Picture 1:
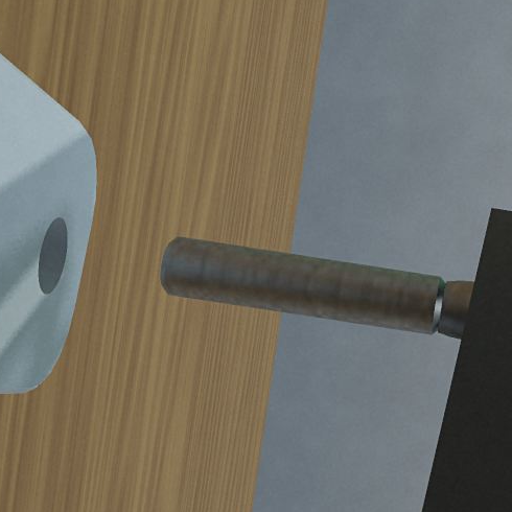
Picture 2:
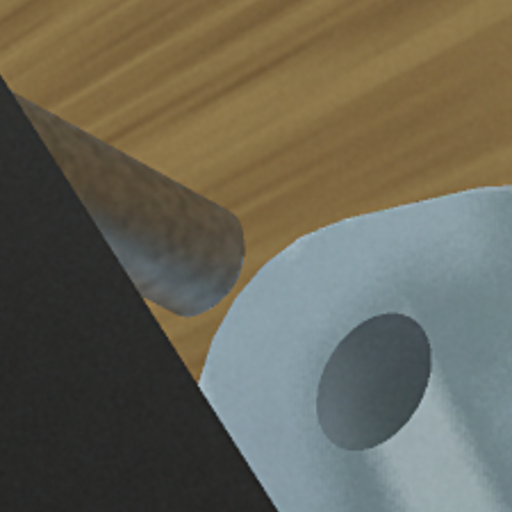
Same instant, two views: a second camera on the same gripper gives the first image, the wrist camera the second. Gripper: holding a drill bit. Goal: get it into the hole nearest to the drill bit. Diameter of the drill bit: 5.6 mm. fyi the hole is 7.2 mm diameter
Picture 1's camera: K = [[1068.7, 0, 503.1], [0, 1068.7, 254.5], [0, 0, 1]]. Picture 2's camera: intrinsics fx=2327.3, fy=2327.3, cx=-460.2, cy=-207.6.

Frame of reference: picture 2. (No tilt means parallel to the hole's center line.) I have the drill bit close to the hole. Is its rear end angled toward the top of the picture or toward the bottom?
Bottom
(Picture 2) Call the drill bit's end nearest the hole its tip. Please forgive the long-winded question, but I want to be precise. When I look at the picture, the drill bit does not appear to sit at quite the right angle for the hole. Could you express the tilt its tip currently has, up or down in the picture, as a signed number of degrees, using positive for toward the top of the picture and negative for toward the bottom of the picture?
+3°
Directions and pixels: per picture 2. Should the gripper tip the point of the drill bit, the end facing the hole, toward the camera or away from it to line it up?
Toward the camera
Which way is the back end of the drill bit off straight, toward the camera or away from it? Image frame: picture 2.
Toward the camera, by 2°.
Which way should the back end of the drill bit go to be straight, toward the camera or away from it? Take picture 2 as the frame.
Away from the camera, by 2°.
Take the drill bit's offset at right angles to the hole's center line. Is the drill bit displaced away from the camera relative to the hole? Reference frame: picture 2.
Yes
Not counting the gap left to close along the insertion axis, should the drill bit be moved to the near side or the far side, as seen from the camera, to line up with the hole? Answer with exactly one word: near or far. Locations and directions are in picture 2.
near
